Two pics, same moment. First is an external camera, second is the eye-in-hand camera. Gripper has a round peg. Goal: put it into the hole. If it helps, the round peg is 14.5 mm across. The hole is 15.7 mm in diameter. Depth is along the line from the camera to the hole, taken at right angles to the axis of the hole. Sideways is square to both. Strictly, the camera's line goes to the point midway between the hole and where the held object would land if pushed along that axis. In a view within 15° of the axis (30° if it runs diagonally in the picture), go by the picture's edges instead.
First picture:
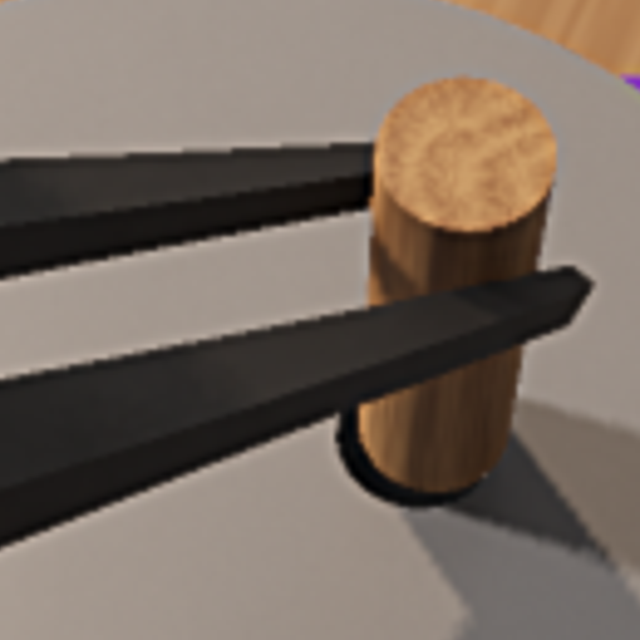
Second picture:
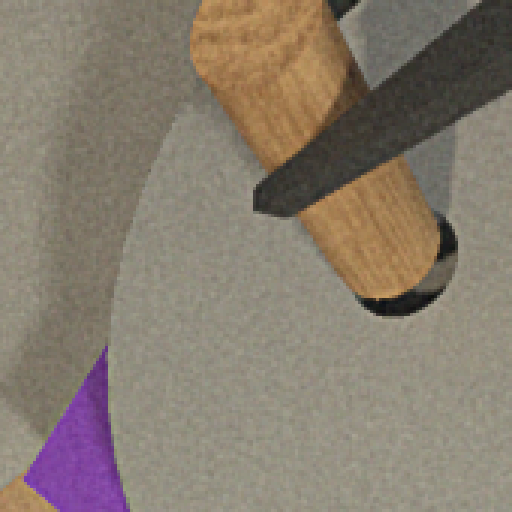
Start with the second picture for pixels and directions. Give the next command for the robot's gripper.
Swing the round peg's back end 5° left, pivoting on its tip. Shift the round peg 1.5 mm closer to the camera. Then push it straight in.
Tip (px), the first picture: (434, 423)
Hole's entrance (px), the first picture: (415, 438)
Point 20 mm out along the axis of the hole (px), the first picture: (432, 327)
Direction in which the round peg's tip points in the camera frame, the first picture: [0.03, 0.47, 0.88]
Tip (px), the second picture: (386, 247)
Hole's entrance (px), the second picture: (402, 261)
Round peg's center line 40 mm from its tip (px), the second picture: (285, 77)
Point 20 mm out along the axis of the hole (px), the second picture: (348, 198)
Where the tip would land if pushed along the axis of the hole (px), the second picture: (394, 256)
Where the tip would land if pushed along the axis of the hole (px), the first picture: (432, 439)
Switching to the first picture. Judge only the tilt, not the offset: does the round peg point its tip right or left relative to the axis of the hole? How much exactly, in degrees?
Right, 1°
